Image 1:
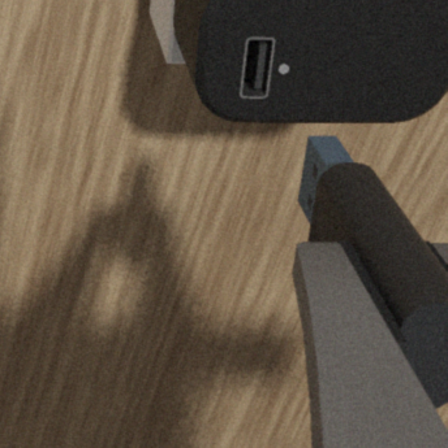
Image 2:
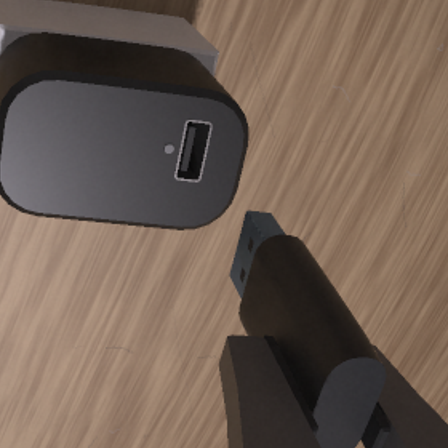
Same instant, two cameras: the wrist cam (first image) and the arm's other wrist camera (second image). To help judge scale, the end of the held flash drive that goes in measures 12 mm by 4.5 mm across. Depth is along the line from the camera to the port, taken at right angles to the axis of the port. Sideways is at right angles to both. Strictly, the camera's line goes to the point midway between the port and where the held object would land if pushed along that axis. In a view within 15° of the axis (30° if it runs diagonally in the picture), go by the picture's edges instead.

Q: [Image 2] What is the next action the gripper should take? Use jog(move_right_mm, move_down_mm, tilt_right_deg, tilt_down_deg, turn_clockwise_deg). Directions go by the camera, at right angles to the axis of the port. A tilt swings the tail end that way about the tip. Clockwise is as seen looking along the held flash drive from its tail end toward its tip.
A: jog(0.0, 0.0, 0, 0, 0)
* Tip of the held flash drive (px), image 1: (316, 168)
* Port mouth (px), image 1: (257, 68)
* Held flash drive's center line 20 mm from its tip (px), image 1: (359, 241)
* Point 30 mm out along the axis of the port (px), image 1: (297, 136)
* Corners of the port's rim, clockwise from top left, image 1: (248, 39), (273, 39), (265, 96), (241, 96)
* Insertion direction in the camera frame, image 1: [0.01, -0.44, 0.90]
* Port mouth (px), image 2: (193, 151)
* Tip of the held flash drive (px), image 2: (250, 244)
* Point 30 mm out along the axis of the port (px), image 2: (232, 214)
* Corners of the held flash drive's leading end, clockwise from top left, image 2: (245, 209), (271, 212), (253, 278), (228, 275)
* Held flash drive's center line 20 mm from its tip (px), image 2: (287, 310)
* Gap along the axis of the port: 41.2 mm
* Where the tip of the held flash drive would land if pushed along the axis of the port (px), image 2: (193, 151)
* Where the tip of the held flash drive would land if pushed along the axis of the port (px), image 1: (257, 68)
